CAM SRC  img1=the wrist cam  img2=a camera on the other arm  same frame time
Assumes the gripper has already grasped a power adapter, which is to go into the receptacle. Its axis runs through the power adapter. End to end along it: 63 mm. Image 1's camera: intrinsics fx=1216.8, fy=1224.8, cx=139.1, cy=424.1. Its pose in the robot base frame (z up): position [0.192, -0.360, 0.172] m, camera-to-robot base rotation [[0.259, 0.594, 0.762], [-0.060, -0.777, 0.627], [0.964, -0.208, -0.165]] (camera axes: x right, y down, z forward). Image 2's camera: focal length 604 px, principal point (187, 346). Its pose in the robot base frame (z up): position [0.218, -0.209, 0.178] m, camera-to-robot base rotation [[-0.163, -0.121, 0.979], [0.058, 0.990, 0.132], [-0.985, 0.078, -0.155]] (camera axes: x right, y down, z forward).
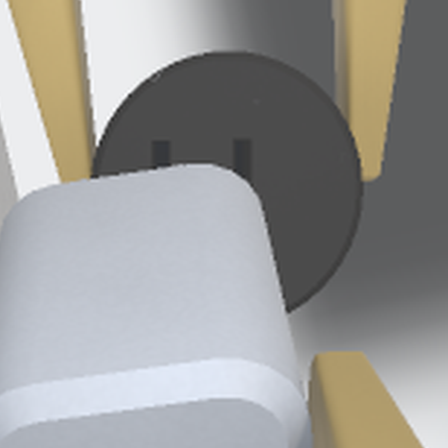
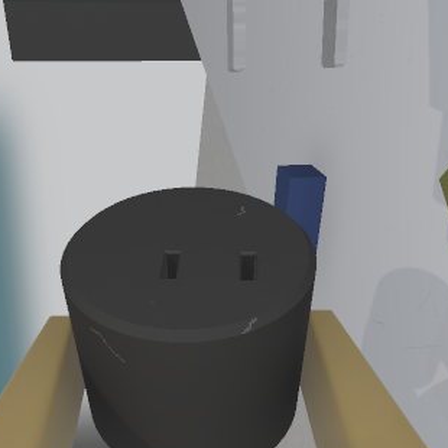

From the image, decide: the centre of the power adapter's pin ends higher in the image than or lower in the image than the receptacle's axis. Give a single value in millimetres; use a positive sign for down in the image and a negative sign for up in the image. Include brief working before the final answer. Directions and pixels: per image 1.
Tip at (132, 192), receptacle at (201, 165)
Gap along the axis ≈ 30.0 mm
Pushed straight in, it lands at (138, 178)
Its miss has a component of 13.7 px down in the image
Scale that way ≈ 6.51 px/mm
Offset = 13.7 / 6.51 = 2.1 mm
=> 2.1
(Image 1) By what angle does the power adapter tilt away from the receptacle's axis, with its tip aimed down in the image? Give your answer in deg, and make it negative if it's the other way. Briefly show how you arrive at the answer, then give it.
Tip at (132, 192)
50 mm back along its center line: (139, 404)
If it were straight, that would be at (117, 231)
The difference has a component of 178.7 px down in the image
At about 10.21 px/mm, that's 178.7 / 10.21 = 17.5 mm
Its rear end leans asin(17.5 / 50) = 20° that way, so its tip points up in the image
=> -20
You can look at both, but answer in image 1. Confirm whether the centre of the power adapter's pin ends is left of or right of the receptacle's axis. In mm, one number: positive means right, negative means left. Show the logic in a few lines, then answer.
Tip at (132, 192), receptacle at (201, 165)
Gap along the axis ≈ 30.0 mm
Pushed straight in, it lands at (138, 178)
Its miss has a component of 63.2 px left
Scale that way ≈ 6.35 px/mm
Offset = 63.2 / 6.35 = 10.0 mm
=> -10.0
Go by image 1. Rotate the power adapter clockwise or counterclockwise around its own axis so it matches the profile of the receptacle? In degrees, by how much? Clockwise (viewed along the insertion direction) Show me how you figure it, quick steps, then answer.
Across its tip, its midline runs from (80, 200) to (185, 184)
Matched to the receptacle, that would run from (79, 193) to (185, 192)
So it's rolled about 8° counterclockwise
=> clockwise, 8°
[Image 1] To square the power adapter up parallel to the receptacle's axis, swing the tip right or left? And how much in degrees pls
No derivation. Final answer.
right, 2°
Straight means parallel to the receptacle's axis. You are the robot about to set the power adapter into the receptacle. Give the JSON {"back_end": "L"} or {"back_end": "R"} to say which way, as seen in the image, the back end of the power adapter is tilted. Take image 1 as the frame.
{"back_end": "R"}
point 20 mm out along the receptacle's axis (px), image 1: (205, 172)
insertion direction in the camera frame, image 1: [0.02, -0.26, 0.97]
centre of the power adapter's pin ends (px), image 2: (284, 69)
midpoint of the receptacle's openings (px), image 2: (209, 264)
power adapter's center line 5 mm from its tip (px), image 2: (285, 26)
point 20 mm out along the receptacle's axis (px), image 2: (208, 149)
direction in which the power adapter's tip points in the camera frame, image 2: [0.04, 0.92, 0.40]
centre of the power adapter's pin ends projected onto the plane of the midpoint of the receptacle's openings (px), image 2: (270, 258)
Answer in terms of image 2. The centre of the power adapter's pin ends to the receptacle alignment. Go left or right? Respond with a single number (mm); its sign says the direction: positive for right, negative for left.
-9.9
